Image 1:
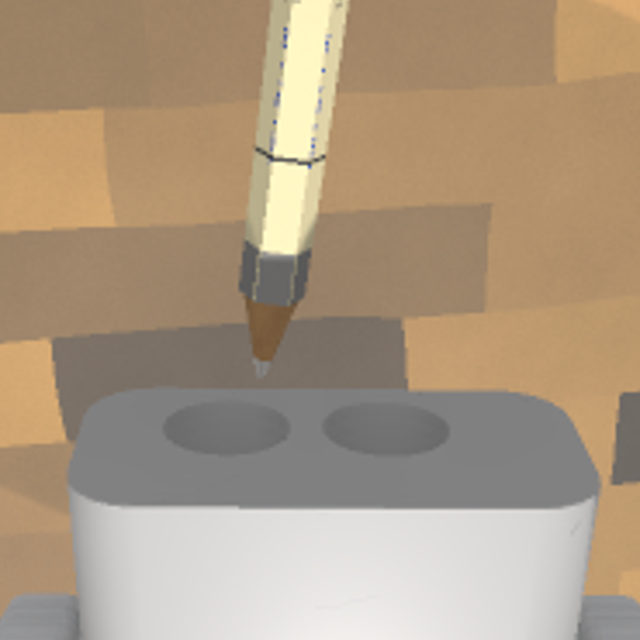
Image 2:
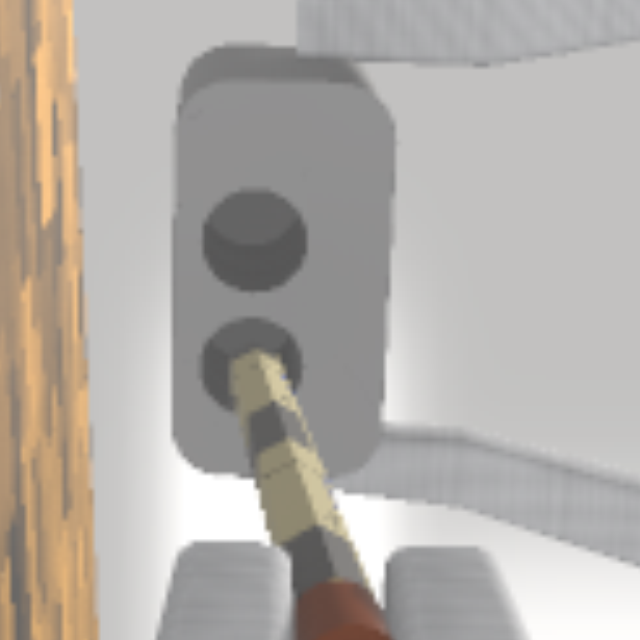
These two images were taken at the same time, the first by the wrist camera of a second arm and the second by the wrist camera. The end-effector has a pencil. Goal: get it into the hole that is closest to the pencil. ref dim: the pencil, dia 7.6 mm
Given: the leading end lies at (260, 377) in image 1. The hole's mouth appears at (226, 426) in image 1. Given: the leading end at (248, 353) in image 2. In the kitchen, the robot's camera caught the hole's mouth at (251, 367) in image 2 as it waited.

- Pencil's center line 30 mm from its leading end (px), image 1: (294, 119)
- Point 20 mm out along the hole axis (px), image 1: (225, 265)
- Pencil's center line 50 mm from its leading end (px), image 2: (273, 431)
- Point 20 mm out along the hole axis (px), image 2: (253, 411)
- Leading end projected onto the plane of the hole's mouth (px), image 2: (248, 341)
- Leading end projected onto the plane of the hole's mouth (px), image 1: (260, 425)
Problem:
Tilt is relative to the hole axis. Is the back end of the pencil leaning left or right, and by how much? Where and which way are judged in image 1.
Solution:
Right, 6.6°
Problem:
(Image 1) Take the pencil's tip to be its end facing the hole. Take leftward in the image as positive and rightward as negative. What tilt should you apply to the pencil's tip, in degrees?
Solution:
-6.6°
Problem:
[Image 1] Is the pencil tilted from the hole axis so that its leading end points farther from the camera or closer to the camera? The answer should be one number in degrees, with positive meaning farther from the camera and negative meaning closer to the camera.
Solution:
2.6
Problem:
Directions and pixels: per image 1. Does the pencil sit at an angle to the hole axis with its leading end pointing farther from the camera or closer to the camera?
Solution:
Farther
